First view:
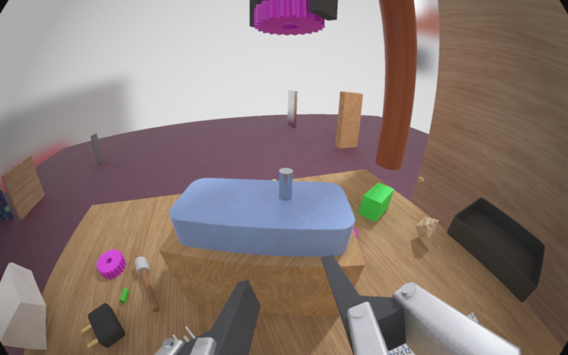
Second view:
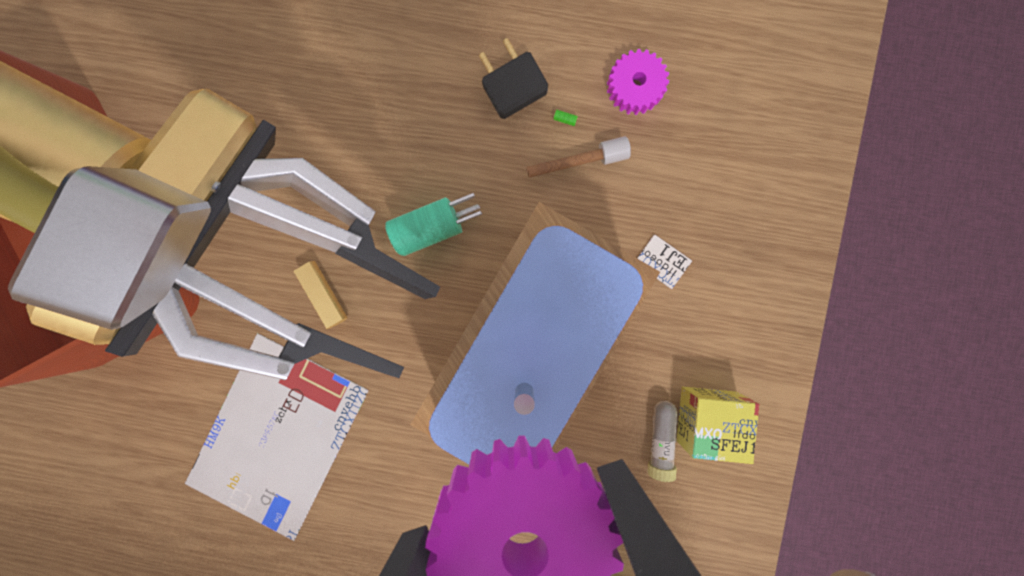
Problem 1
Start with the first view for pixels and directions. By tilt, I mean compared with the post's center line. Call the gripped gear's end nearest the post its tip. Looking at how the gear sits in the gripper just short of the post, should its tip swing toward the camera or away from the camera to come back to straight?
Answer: Its tip should swing 3° away from the camera.

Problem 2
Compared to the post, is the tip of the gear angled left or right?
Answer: Right.

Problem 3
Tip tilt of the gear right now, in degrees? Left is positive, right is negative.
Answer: -2°
